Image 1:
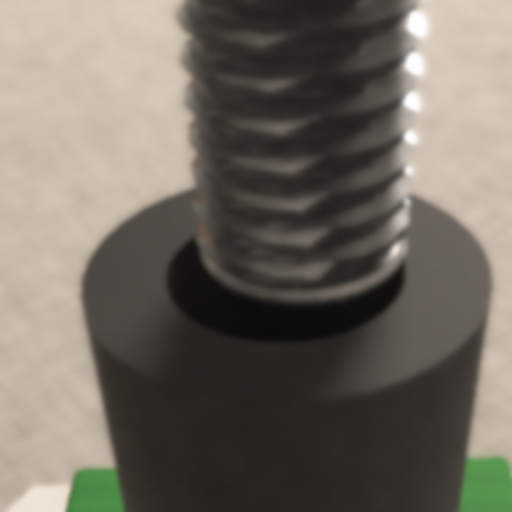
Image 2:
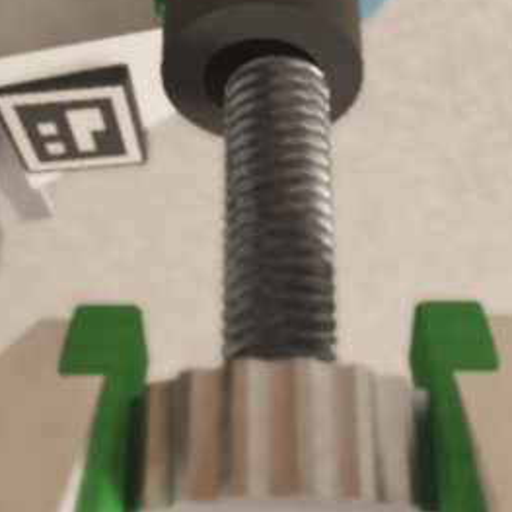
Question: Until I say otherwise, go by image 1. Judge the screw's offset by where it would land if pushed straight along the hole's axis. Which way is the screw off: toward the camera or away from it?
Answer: Away from the camera, 1.4 mm.
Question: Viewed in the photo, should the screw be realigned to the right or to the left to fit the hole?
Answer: Left
